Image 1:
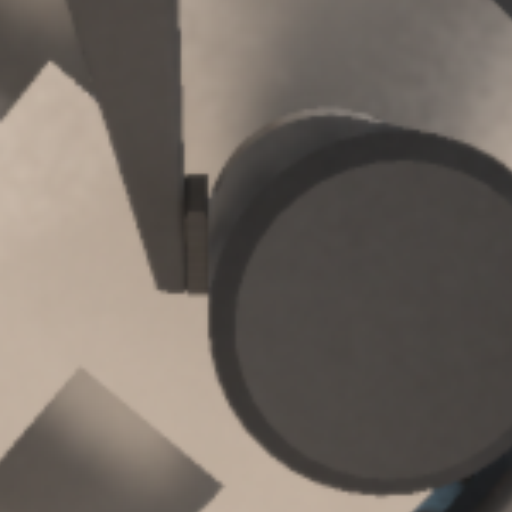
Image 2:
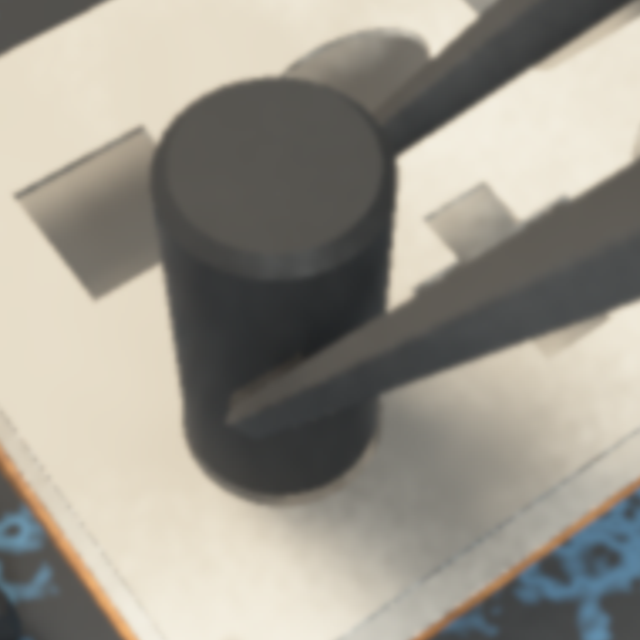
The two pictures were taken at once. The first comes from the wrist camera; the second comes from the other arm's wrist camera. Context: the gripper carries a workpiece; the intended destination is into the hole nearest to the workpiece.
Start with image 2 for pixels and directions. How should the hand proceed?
It's lined up and straight, so slide it straight in.
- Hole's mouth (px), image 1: (324, 233)
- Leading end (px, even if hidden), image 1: (324, 235)
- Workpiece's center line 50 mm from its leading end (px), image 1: (378, 303)
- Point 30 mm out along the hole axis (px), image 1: (352, 265)
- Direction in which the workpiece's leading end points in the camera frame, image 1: [0.00, -0.29, 0.96]
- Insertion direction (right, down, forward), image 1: [0.00, -0.29, 0.96]
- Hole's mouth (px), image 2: (282, 415)
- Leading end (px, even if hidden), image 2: (281, 414)
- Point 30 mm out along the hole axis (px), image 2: (281, 307)
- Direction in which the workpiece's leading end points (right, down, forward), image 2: [-0.05, 0.47, 0.88]
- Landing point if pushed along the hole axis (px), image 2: (281, 414)
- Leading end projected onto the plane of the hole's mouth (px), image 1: (324, 235)
